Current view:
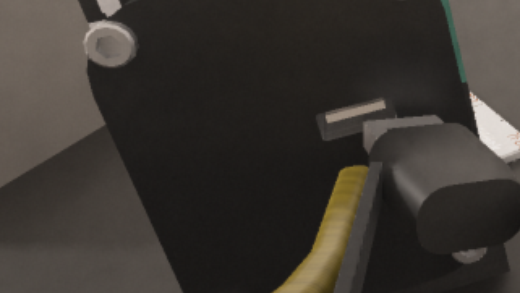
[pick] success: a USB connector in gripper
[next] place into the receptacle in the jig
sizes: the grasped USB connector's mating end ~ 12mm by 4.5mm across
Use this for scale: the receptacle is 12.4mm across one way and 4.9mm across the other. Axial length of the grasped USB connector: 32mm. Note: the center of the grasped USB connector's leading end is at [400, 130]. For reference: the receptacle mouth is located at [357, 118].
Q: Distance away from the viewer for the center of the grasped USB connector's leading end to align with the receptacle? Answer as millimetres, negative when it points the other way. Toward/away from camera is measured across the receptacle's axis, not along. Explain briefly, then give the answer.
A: Tip at [400, 130], receptacle at [357, 118]
Gap along the axis ≈ 3.5 mm
Pushed straight in, it lands at [398, 122]
Its miss has a component of 9.2 px away from the viewer
Scale that way ≈ 5.58 px/mm
Offset = 9.2 / 5.58 = 1.6 mm
=> -1.6

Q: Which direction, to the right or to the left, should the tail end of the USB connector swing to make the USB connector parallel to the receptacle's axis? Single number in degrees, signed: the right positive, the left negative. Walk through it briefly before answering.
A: Tip at [400, 130]
30 mm back along its center line: [466, 207]
If it were straight, that would be at [420, 229]
The difference has a component of 48.9 px to the right
At about 8.24 px/mm, that's 48.9 / 8.24 = 5.9 mm
Its tail end leans asin(5.9 / 30) = 11° that way, so its tip points to the left
=> -11

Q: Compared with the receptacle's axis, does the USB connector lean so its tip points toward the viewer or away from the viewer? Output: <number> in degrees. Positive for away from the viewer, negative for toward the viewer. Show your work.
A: Tip at [400, 130]
30 mm back along its center line: [466, 207]
If it were straight, that would be at [420, 229]
The difference has a component of 11.0 px toward the viewer
At about 7.1 px/mm, that's 11.0 / 7.1 = 1.5 mm
Its tail end leans asin(1.5 / 30) = 3° that way, so its tip points away from the viewer
=> 3

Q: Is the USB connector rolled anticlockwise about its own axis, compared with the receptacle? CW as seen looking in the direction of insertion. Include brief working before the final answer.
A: Across its tip, its midline runs from [363, 134] to [436, 127]
Matched to the receptacle, that would run from [364, 143] to [435, 118]
So it's rolled about 15° clockwise
=> no
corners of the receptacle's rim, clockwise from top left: [314, 115], [391, 95], [398, 122], [323, 141]
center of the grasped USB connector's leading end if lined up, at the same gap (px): [357, 127]
